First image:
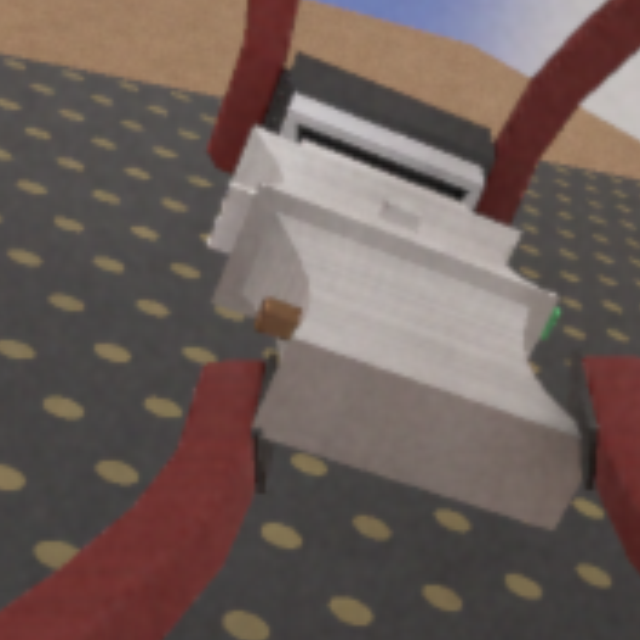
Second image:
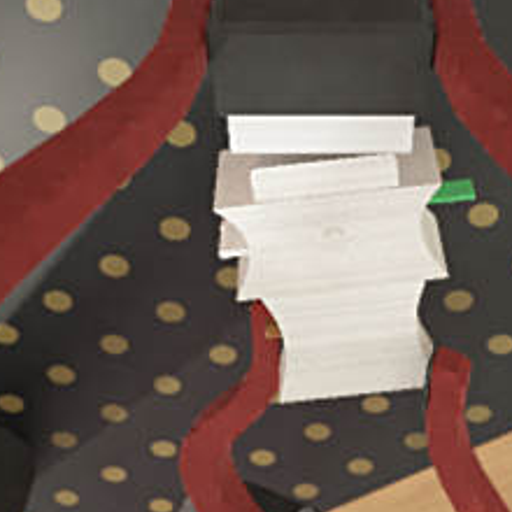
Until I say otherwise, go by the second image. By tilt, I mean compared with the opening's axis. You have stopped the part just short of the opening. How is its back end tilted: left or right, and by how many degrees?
Right, 6.9°

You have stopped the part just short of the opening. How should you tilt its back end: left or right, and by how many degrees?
Left, 6.9°

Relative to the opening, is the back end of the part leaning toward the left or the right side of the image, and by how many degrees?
Toward the right side, 6.9 degrees

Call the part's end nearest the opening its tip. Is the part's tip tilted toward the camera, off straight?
No.

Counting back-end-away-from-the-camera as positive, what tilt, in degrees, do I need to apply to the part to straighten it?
3.4 degrees

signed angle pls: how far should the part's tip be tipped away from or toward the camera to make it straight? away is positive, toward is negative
-3.4°
